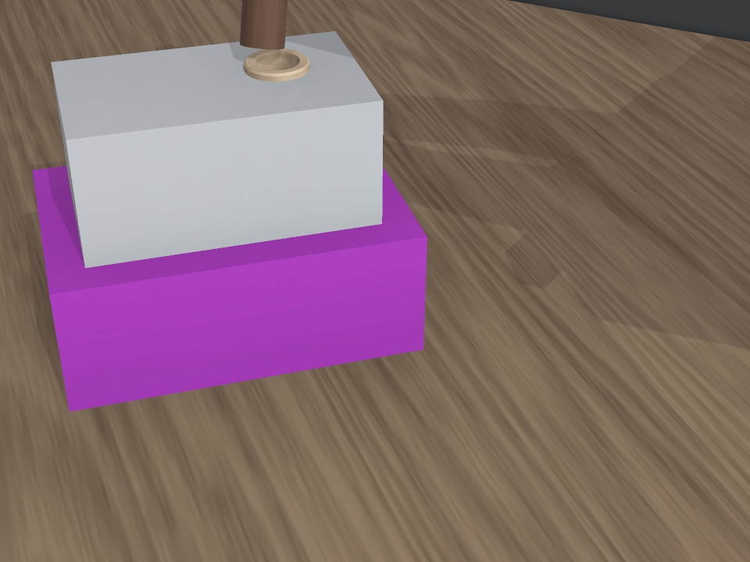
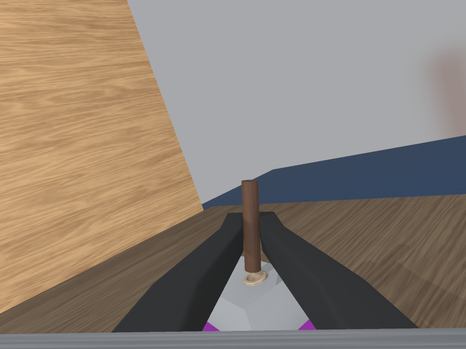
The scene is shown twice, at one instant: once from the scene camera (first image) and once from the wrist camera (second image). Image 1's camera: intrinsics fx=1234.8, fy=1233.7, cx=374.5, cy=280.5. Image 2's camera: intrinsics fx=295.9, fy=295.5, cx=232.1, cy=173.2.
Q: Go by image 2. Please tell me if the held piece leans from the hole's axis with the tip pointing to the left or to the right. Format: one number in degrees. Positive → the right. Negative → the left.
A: -17

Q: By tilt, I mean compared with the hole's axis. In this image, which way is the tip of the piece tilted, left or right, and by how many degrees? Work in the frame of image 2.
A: Left, 17 degrees

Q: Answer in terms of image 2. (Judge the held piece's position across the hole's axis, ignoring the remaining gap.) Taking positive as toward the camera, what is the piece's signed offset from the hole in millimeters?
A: -3.0 mm

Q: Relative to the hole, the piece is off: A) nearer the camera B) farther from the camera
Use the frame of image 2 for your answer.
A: B
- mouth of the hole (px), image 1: (276, 60)
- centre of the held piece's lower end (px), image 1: (262, 46)
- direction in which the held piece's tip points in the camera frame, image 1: [-0.09, 0.95, 0.30]
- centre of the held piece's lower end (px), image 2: (252, 269)
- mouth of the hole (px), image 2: (254, 276)
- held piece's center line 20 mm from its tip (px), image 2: (251, 233)
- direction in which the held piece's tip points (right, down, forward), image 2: [0.04, 0.99, 0.11]
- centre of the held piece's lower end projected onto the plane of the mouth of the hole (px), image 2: (254, 273)
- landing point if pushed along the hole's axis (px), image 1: (262, 58)
